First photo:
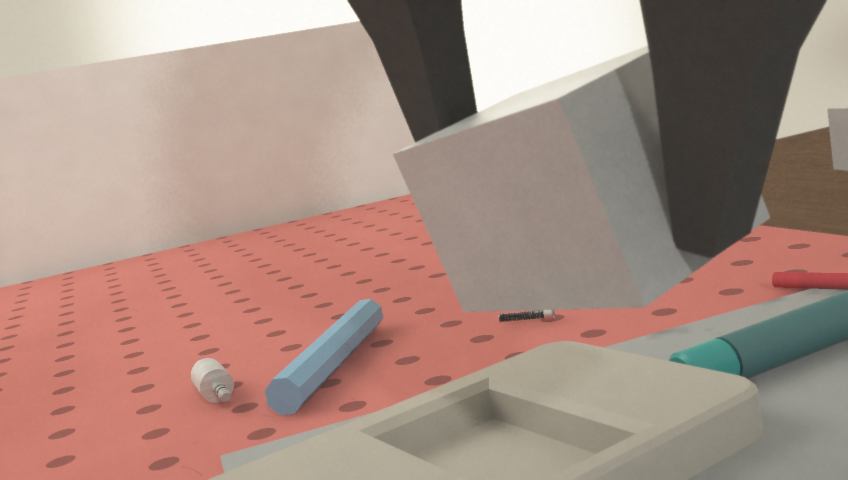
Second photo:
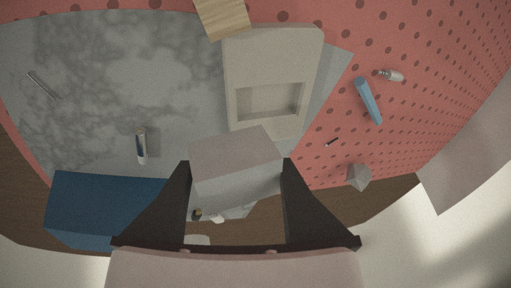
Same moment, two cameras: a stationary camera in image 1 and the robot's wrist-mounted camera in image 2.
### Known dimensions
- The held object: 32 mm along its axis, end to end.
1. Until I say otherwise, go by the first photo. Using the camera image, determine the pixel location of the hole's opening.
(496, 427)

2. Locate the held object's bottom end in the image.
(604, 268)

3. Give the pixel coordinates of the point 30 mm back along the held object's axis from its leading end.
(537, 108)

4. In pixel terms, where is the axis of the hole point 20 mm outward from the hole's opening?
(480, 338)

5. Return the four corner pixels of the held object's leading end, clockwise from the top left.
(463, 312), (576, 241), (770, 217), (644, 307)

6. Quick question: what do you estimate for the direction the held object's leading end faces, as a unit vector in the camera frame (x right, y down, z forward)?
[0.41, 0.90, 0.15]

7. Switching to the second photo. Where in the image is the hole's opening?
(269, 104)

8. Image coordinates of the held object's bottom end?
(227, 151)

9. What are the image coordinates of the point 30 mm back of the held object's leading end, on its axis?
(240, 186)

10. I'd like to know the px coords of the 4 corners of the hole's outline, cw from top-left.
(236, 90), (303, 83), (296, 115), (238, 123)

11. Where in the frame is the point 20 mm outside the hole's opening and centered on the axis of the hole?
(276, 122)

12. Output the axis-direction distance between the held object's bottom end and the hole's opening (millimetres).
37.5 mm

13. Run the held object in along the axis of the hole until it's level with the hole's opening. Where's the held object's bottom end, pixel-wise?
(220, 112)

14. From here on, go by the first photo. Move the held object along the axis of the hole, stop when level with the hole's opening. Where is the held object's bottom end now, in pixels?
(634, 469)

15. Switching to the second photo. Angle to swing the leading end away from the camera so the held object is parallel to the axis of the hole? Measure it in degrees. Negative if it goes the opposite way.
-10

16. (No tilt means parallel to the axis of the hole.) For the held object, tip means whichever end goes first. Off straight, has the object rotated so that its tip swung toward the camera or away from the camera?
Away from the camera

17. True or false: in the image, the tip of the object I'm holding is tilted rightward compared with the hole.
False

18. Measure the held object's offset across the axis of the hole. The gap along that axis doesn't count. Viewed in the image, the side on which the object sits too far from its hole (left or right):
Left

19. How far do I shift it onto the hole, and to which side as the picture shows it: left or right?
37.7 mm to the right

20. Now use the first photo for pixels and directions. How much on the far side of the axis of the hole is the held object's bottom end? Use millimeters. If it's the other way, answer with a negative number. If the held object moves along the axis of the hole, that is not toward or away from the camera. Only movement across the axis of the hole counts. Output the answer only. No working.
-28.6

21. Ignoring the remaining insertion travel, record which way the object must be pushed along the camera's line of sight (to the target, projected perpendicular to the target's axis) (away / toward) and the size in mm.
Away, 28.6 mm
